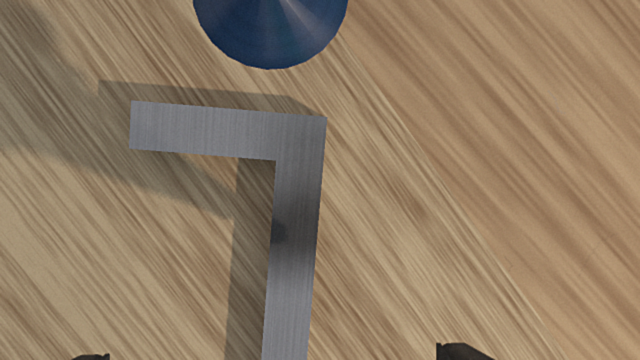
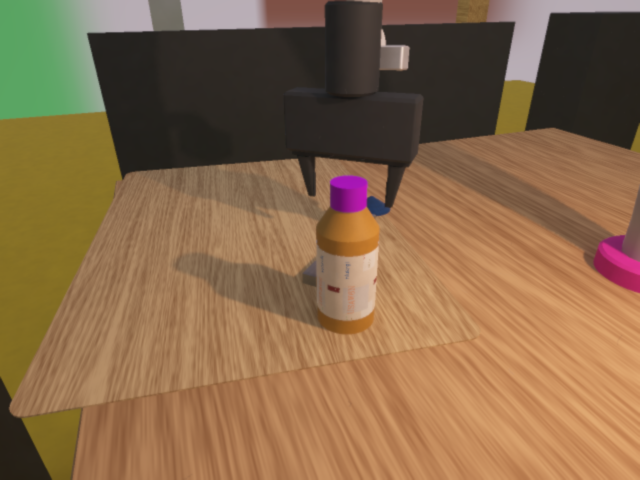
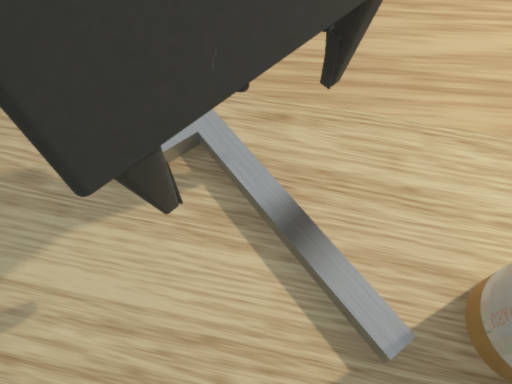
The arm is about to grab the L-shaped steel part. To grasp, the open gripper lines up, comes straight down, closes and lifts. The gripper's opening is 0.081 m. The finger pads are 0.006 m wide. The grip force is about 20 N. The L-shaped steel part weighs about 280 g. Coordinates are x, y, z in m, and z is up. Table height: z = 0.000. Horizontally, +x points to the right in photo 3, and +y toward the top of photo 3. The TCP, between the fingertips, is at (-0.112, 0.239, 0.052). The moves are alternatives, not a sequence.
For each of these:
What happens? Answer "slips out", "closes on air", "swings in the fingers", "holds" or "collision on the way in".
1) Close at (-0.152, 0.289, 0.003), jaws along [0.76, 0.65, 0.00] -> collision on the way in
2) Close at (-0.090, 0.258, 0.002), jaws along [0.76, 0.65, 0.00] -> holds
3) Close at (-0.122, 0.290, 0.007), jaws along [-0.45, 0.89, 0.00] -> closes on air
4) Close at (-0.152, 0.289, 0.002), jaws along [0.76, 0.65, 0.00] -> collision on the way in
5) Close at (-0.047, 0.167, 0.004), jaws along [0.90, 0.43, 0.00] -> collision on the way in
